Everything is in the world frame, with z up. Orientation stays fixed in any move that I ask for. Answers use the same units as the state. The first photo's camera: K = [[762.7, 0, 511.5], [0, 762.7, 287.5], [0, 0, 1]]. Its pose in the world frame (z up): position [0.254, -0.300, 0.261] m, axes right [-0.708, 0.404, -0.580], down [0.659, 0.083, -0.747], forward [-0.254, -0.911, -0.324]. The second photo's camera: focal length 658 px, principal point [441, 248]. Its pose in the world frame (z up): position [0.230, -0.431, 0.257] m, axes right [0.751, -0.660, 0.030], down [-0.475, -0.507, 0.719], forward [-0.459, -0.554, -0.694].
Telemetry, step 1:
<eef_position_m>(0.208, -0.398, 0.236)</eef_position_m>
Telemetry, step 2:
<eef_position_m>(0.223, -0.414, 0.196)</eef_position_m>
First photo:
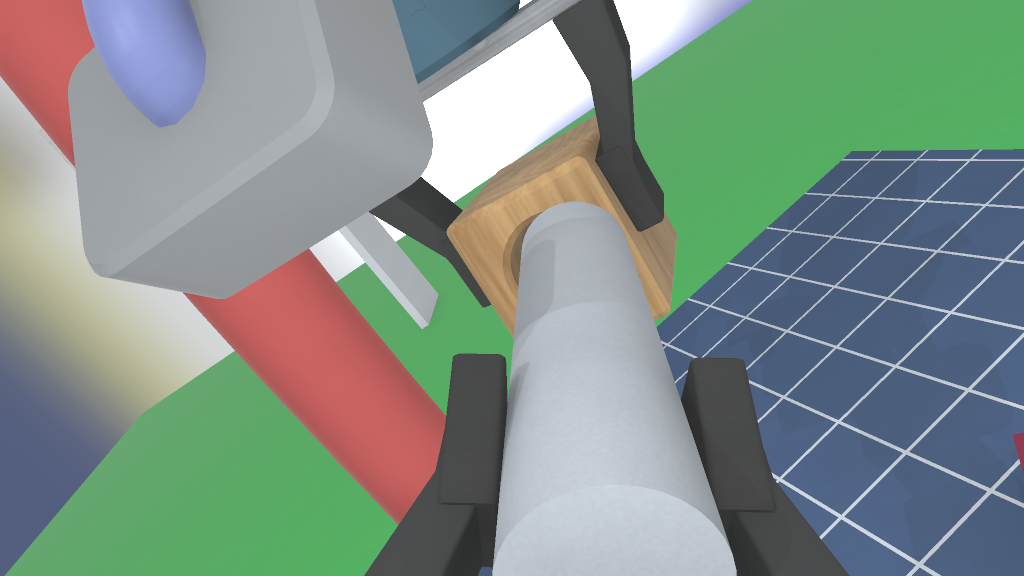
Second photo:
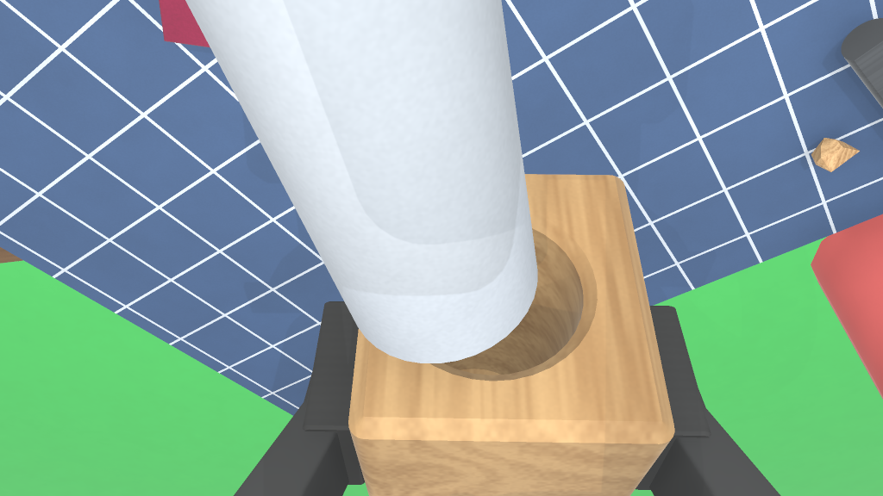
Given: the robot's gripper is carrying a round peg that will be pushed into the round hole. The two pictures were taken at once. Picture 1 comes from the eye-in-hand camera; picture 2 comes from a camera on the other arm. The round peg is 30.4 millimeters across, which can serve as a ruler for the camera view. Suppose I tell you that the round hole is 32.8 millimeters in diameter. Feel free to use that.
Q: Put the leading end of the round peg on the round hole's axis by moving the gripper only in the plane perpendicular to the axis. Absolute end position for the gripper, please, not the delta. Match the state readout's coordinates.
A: (0.230, -0.419, 0.192)
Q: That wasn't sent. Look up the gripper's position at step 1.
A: (0.208, -0.398, 0.236)
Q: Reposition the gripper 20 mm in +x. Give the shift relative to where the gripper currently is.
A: (0.020, 0.000, 0.000)
